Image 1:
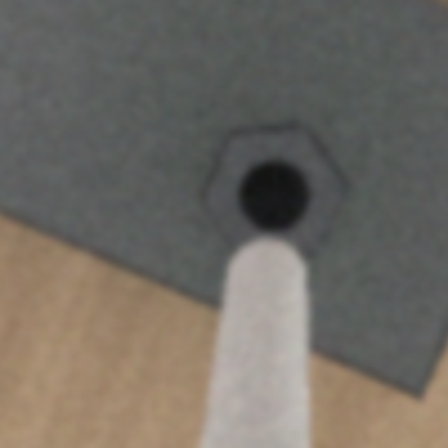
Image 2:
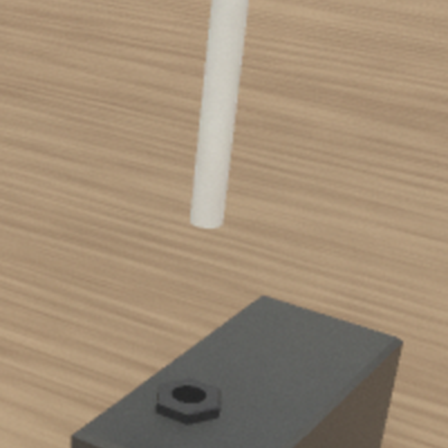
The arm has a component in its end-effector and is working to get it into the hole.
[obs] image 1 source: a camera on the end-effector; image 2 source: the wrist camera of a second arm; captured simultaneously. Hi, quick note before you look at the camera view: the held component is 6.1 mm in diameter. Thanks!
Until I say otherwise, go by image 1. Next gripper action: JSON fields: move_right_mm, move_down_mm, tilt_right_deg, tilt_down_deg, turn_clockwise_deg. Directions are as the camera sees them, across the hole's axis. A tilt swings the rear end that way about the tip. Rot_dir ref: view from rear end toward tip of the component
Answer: {"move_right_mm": 0.4, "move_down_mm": -0.1, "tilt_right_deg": 0, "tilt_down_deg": 0, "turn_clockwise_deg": 0}
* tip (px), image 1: (266, 278)
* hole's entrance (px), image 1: (274, 195)
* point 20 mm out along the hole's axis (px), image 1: (272, 236)
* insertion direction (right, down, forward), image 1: [-0.03, -0.04, 1.00]
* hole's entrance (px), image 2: (189, 394)
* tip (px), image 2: (206, 221)
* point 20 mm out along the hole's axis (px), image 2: (198, 305)
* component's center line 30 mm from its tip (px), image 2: (224, 55)
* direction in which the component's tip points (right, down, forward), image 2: [-0.04, 0.83, 0.56]
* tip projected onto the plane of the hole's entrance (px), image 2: (189, 393)
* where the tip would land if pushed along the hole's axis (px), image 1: (270, 196)
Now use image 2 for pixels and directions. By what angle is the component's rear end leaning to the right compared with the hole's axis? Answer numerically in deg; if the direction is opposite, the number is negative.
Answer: 0
